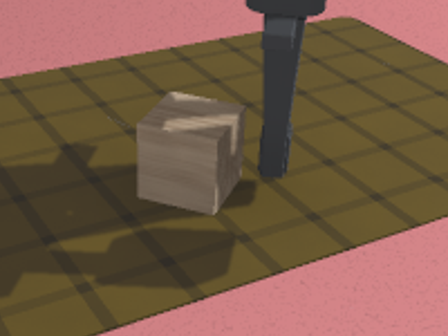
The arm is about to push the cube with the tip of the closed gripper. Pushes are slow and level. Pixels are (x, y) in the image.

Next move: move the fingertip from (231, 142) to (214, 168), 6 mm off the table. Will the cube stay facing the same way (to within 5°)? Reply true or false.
false
